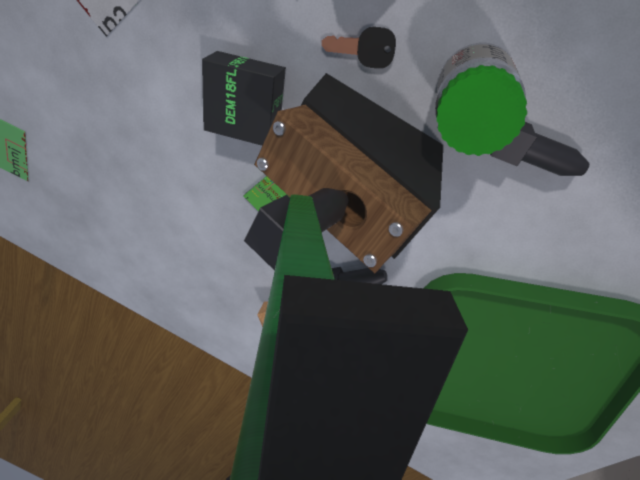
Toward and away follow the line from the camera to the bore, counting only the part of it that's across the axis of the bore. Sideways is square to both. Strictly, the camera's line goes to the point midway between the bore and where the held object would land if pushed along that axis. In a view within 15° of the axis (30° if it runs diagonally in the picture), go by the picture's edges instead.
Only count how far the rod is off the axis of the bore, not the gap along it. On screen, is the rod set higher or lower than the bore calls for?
higher
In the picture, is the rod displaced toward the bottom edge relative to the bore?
No
